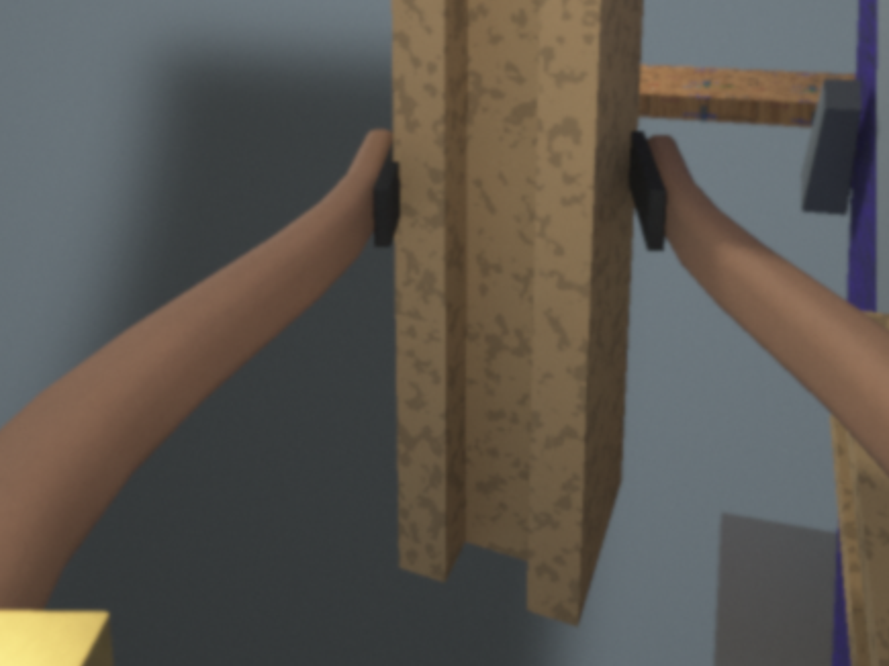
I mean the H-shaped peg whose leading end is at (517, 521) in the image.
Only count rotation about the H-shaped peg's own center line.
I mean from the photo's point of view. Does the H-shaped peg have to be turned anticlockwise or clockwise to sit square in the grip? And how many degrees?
19 deg anticlockwise
